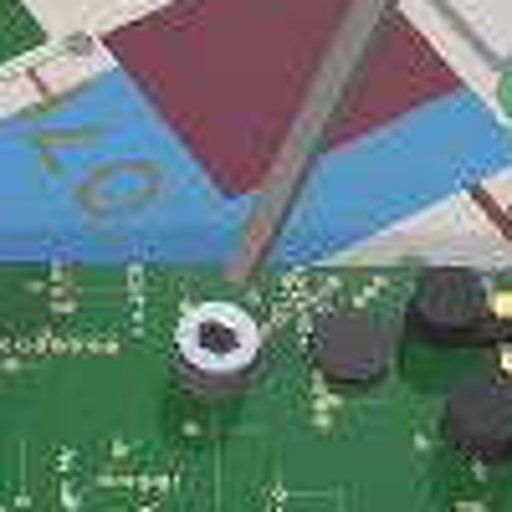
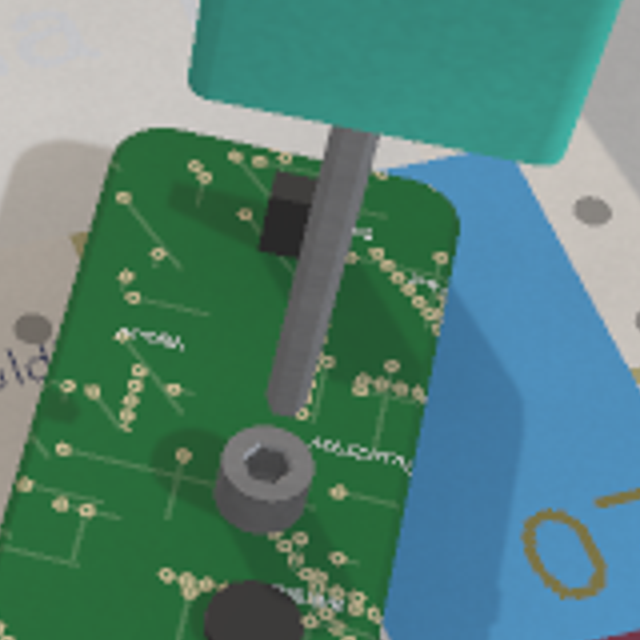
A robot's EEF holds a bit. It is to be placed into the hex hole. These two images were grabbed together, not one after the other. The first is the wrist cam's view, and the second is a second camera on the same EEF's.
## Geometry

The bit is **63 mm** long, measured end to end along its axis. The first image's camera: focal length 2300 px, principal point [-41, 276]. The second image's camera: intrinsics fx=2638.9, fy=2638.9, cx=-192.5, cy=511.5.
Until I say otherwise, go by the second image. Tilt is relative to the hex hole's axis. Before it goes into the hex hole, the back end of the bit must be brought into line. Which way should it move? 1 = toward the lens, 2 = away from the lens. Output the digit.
2
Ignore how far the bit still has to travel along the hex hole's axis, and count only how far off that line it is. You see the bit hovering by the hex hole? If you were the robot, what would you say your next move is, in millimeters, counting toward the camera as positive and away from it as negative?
-0.9 mm
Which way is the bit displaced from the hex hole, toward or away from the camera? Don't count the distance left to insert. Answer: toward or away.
toward
